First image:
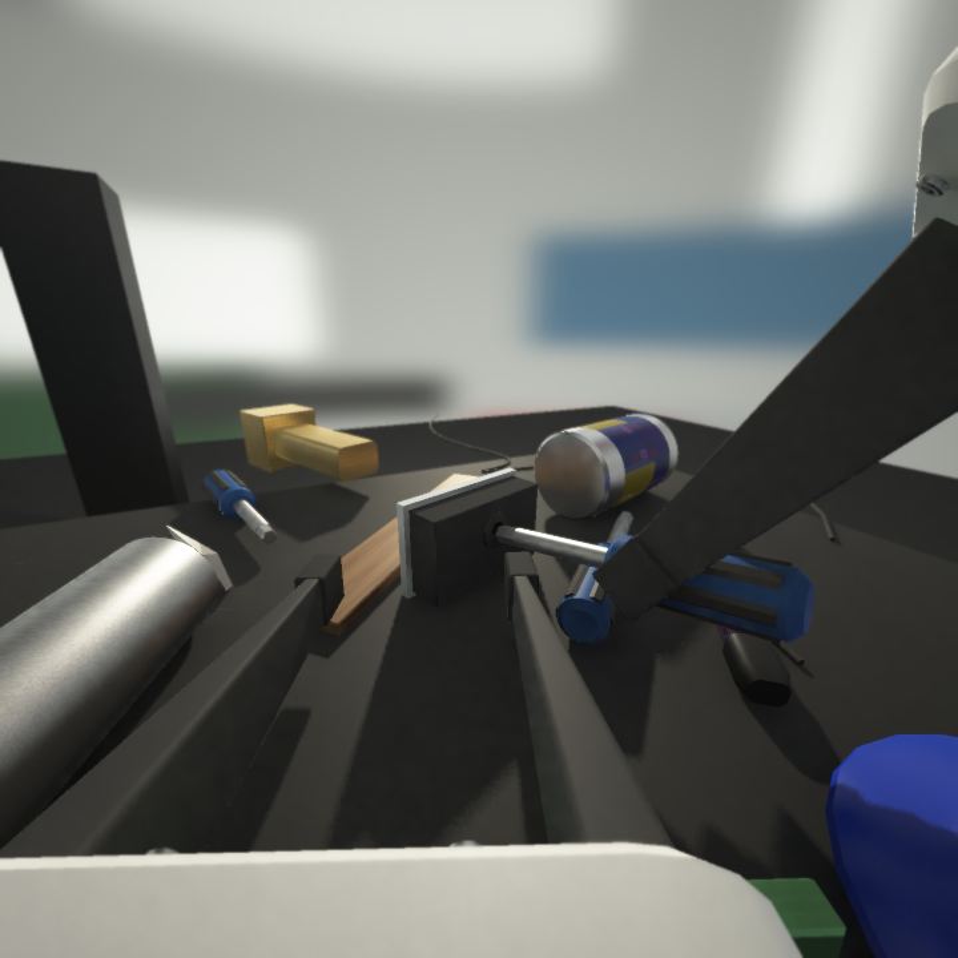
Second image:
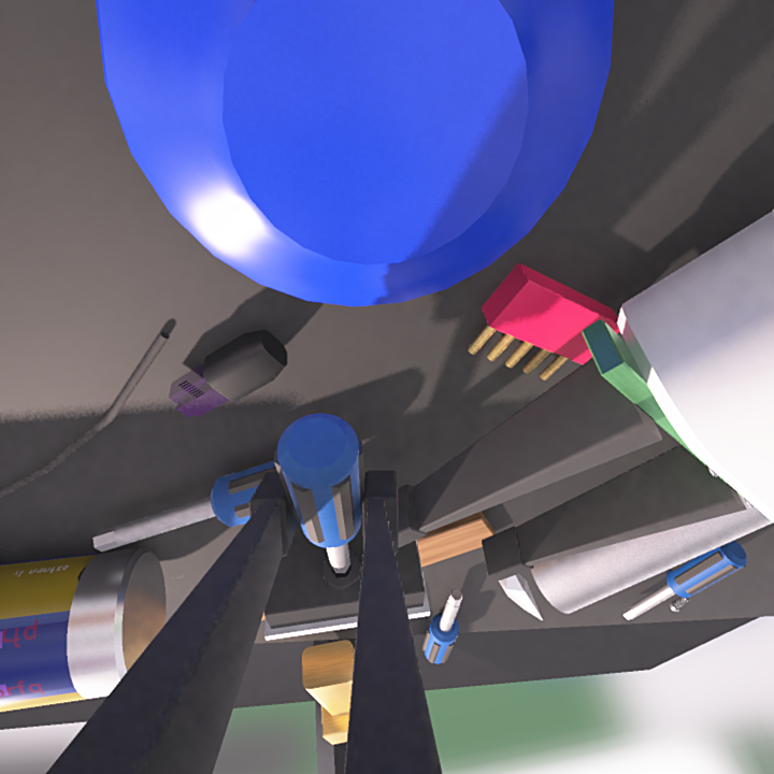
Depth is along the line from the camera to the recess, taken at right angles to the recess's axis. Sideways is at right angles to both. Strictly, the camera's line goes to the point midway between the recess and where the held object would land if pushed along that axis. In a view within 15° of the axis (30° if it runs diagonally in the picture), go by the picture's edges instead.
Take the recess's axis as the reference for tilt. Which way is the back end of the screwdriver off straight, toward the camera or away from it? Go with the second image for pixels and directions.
Toward the camera, by 9°.

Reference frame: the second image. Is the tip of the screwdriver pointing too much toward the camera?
No

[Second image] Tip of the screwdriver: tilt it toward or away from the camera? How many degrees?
Toward, 9°

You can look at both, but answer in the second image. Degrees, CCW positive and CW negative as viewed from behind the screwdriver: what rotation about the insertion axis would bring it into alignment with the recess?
7°

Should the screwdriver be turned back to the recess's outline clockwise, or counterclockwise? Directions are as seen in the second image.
counterclockwise
